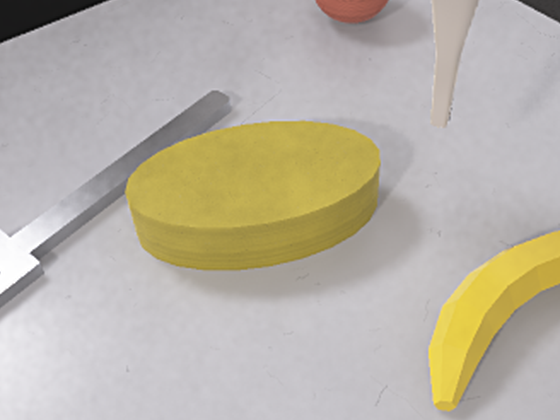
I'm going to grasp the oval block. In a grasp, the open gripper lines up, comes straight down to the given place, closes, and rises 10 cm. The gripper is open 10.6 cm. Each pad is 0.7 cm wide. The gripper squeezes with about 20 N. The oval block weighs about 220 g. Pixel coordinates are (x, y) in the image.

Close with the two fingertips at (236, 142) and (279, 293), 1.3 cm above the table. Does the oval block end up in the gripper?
Yes
